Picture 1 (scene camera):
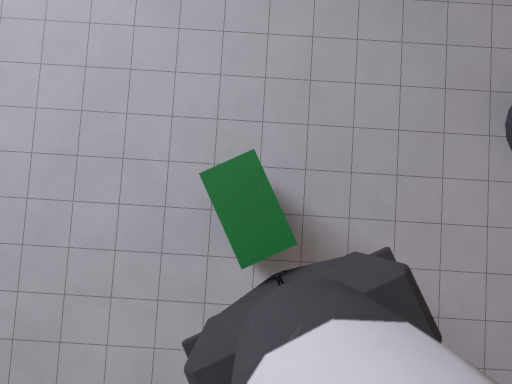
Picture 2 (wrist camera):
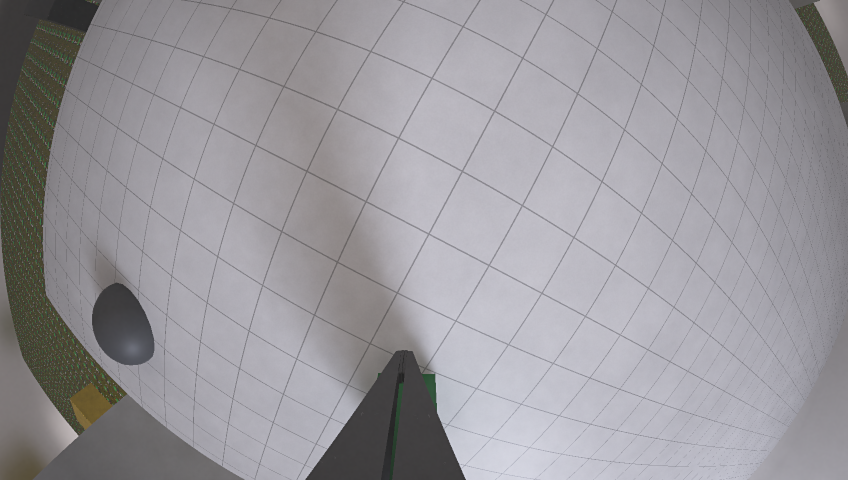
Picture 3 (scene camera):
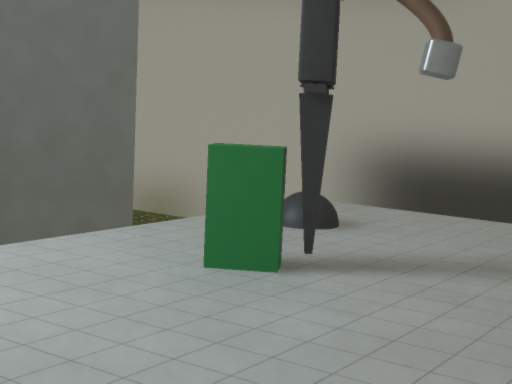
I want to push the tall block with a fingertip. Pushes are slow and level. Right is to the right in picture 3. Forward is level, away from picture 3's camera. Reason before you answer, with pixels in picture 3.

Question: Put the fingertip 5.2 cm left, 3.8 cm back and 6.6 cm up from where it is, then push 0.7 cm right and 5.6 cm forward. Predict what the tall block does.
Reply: Center of mass: (245, 206)
Path: (239, 163) to (250, 158)
The push is 7.9 cm up, and the edge of the base is 1.6 cm past the center of mass.
Tipping takes table friction over about 0.2, and most tables have more.
Answer: It starts to tip over.
